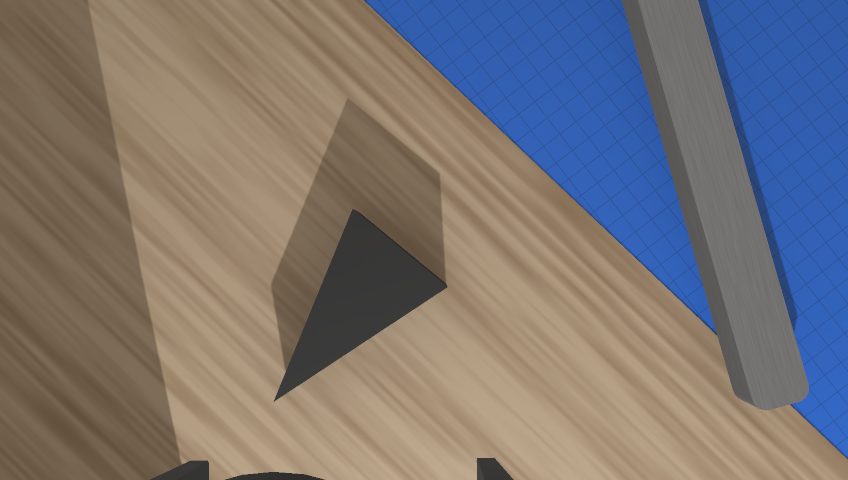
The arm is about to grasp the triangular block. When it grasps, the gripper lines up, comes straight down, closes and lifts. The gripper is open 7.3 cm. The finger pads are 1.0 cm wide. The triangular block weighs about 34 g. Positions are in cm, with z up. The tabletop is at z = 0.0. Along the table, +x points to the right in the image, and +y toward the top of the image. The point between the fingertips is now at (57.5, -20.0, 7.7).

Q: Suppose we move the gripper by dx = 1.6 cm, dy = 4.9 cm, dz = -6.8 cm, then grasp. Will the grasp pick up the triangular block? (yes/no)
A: yes

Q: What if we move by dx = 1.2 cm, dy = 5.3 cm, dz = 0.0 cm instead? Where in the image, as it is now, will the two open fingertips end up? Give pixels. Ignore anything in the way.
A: (252, 283) and (519, 280)

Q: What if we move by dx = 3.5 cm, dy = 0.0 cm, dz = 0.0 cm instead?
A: (337, 477) and (605, 475)
